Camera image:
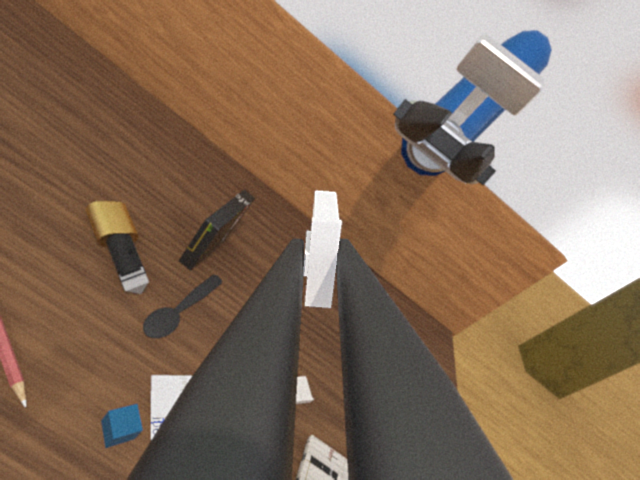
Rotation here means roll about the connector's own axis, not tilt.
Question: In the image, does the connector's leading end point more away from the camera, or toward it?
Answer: Away
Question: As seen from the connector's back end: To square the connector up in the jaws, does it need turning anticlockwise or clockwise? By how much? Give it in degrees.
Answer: 5° anticlockwise
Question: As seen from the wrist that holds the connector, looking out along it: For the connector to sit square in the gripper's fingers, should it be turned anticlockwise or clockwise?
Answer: Anticlockwise
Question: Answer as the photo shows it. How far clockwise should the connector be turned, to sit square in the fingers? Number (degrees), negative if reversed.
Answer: -5
